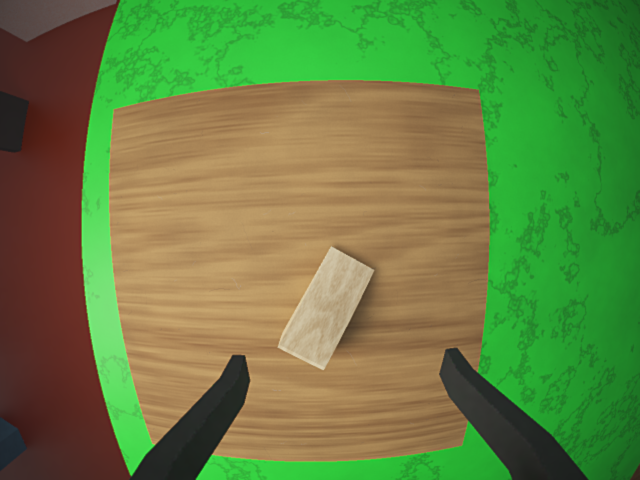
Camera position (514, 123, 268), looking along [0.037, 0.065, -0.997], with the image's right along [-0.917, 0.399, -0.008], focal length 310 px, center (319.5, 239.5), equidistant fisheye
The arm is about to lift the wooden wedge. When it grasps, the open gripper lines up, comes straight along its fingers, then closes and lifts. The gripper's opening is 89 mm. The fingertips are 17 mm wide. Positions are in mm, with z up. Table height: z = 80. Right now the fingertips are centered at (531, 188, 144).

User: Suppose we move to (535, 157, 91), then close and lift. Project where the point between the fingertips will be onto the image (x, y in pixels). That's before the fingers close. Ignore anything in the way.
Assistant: (314, 284)

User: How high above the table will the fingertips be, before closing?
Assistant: 11 mm

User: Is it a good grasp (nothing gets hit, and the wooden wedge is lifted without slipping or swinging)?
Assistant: No

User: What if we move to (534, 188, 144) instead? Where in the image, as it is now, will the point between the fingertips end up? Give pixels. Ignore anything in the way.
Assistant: (340, 372)

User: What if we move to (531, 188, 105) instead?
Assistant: (342, 337)

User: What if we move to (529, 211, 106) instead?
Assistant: (359, 368)

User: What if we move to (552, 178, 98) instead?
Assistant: (301, 331)
